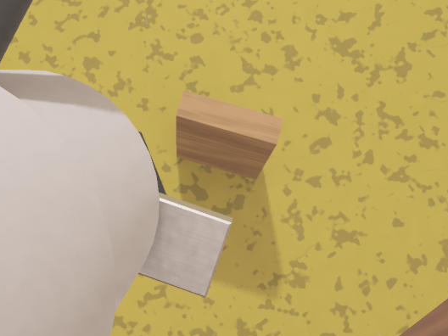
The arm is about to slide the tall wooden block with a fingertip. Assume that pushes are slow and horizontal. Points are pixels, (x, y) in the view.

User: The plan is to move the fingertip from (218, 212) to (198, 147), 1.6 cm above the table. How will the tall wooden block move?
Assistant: It slides, and turns clockwise by about 25° (seen from above).
